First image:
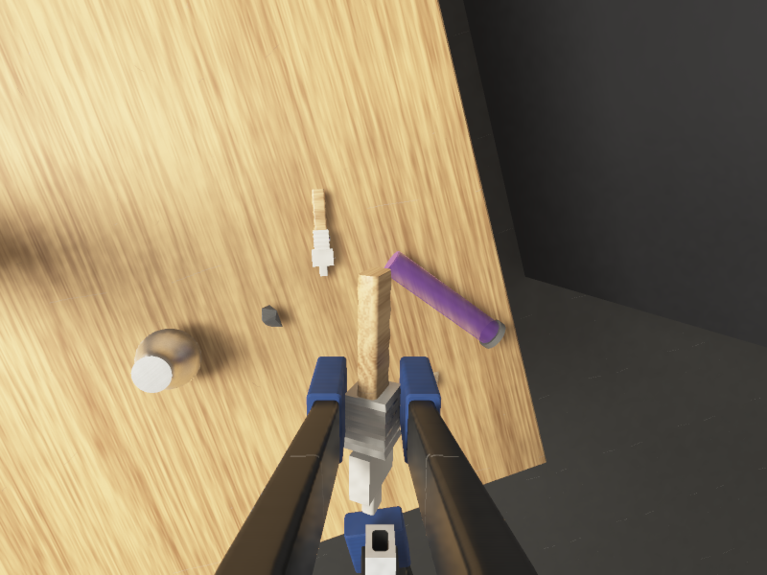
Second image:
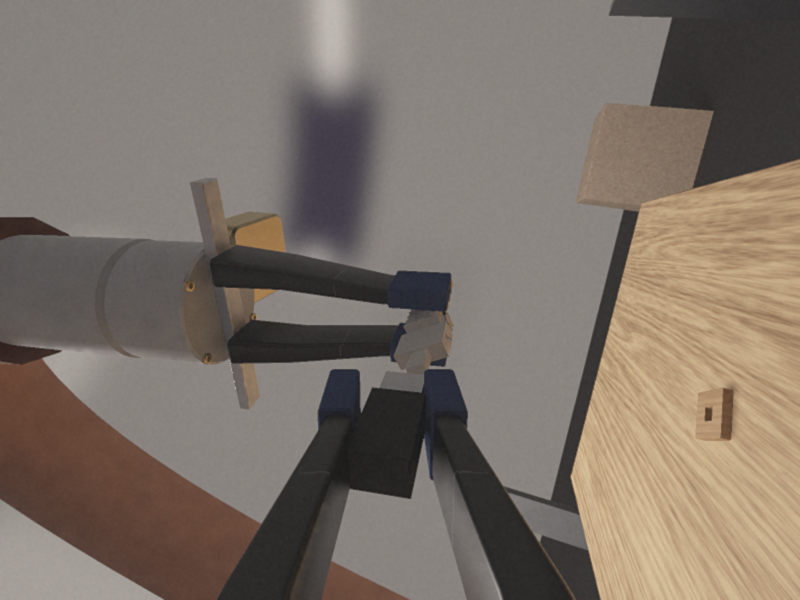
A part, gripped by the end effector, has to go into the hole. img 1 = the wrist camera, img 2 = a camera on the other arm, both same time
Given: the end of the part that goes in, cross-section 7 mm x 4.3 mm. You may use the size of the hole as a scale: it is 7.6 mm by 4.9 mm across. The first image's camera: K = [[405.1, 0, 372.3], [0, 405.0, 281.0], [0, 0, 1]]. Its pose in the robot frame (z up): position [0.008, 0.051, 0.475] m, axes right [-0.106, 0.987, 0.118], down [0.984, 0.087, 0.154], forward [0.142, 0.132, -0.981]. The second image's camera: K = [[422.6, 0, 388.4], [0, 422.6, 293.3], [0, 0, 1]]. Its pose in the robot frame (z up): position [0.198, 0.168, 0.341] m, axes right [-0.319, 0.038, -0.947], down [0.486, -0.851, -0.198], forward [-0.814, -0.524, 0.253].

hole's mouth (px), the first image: (380, 540)
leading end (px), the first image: (371, 506)
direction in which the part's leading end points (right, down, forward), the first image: [-0.01, 0.97, 0.25]
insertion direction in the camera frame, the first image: [0.00, 0.97, 0.25]
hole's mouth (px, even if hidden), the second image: (406, 385)
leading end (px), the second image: (416, 371)
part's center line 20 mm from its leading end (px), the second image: (425, 340)
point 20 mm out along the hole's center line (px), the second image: (416, 350)
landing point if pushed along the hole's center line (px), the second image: (410, 393)
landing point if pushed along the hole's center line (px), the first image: (371, 537)

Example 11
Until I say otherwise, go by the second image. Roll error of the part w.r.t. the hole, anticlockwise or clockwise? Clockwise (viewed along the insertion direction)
clockwise

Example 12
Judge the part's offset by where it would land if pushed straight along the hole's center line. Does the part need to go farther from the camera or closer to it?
Closer to the camera, by 2 mm.

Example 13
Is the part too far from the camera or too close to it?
Too far from the camera, by 2 mm.

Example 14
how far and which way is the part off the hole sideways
2 mm right

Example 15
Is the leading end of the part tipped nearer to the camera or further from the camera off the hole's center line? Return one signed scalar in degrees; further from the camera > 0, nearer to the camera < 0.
0

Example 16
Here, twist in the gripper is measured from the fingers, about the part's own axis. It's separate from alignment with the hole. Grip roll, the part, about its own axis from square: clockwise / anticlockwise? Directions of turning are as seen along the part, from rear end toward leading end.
clockwise

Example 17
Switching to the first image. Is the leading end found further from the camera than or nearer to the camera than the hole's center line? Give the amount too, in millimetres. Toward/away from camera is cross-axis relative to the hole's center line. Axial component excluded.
further, 1 mm

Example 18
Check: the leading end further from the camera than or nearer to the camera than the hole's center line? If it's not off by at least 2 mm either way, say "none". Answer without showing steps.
none
